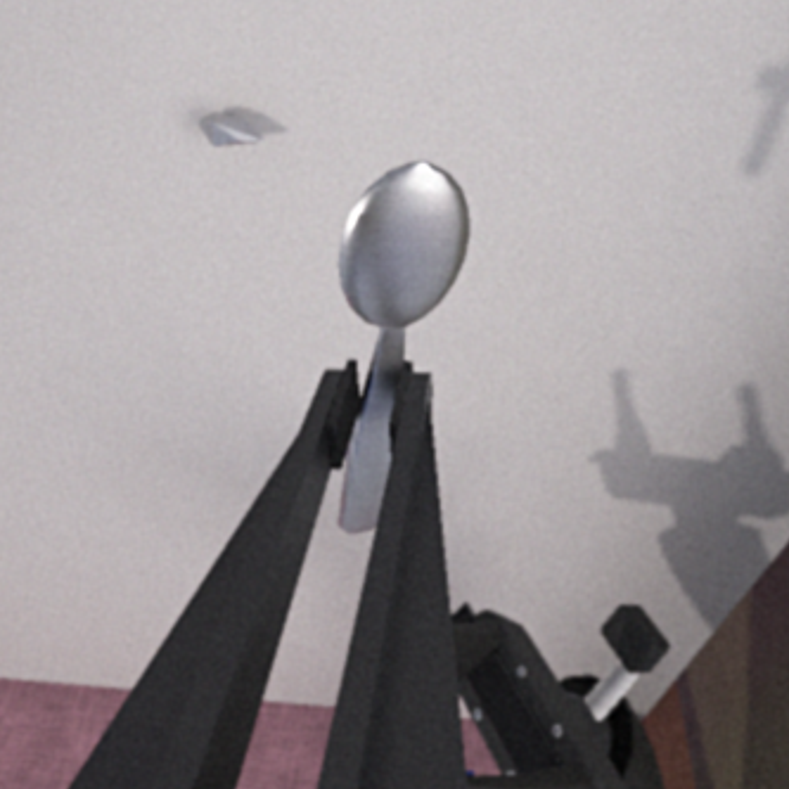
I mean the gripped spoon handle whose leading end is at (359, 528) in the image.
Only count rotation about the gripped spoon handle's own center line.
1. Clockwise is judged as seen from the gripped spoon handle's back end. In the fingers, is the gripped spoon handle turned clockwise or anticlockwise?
Anticlockwise
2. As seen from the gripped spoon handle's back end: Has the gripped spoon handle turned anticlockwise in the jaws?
Yes
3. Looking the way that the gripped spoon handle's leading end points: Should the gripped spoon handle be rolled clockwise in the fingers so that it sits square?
Yes
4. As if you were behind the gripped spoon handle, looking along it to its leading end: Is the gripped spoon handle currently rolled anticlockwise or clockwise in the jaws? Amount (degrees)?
23° anticlockwise
